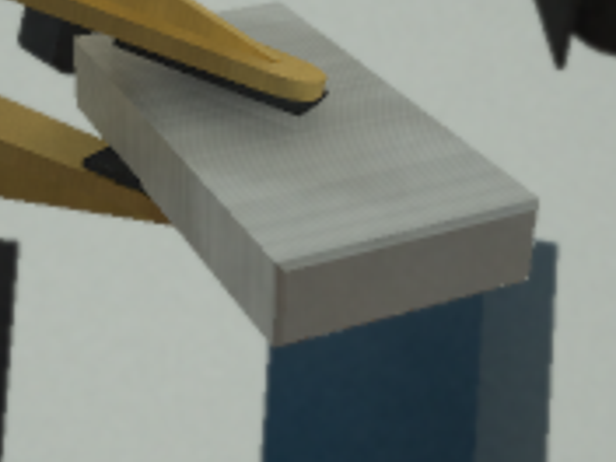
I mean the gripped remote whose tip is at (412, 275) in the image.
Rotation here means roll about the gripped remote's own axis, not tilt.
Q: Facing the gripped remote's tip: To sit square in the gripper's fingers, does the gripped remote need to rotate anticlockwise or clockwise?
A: clockwise
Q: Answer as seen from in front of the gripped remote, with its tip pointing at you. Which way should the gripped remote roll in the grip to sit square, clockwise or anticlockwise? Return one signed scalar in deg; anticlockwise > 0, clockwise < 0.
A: -17
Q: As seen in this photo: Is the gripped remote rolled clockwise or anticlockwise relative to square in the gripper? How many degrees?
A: anticlockwise, 17°
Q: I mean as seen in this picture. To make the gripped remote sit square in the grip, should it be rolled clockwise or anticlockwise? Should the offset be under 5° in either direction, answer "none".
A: clockwise
